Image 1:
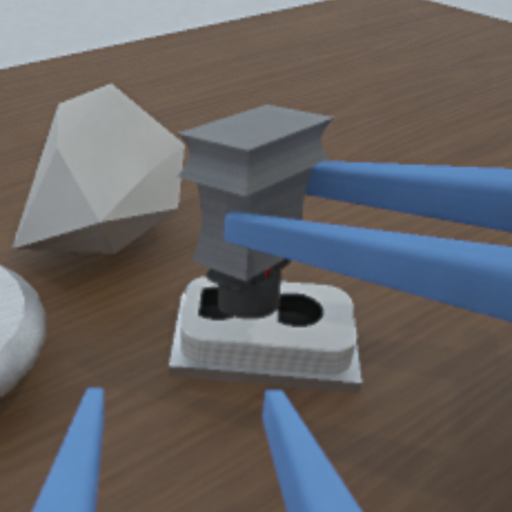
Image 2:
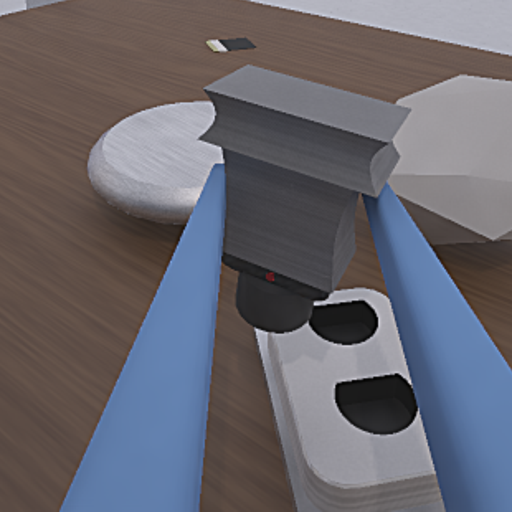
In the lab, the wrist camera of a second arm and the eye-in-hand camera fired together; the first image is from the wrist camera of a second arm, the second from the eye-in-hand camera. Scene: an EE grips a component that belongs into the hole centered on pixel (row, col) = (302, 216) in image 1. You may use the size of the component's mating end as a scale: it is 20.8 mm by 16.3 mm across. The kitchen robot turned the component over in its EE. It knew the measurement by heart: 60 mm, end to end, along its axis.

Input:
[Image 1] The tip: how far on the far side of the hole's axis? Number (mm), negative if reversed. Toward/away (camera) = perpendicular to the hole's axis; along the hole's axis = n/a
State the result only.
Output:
-24.1
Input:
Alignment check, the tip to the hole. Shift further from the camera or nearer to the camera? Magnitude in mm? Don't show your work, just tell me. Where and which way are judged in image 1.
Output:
24.1 mm further
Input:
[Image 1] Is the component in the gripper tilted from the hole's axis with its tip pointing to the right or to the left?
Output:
right
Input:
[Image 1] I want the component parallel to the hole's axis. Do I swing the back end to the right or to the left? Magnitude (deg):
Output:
2° right
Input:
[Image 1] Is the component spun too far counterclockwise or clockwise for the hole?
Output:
Clockwise
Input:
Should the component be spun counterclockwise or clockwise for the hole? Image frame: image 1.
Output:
Counterclockwise
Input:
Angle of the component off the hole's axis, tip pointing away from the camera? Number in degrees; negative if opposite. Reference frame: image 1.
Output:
-8
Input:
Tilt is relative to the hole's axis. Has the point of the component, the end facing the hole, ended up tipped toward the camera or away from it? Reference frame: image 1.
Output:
Toward the camera
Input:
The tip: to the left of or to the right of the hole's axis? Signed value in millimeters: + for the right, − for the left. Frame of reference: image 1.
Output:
10.9
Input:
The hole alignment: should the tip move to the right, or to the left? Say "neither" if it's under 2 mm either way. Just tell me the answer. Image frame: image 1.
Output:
left
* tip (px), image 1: (247, 304)
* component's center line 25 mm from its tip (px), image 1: (251, 235)
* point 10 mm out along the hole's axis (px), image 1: (217, 280)
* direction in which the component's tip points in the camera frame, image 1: [0.01, 0.87, 0.49]
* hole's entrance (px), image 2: (342, 317)
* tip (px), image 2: (273, 306)
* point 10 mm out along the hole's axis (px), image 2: (344, 291)
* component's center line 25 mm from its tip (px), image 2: (287, 226)
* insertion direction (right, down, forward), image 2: [-0.02, 0.92, 0.40]
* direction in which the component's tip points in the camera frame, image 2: [-0.14, 0.93, 0.35]
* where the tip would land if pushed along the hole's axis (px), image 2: (271, 356)
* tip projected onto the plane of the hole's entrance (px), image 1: (243, 346)
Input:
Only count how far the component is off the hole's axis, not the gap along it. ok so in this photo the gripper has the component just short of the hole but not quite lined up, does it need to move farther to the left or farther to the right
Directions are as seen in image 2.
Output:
farther to the right
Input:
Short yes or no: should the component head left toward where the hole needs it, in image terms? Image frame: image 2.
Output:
No
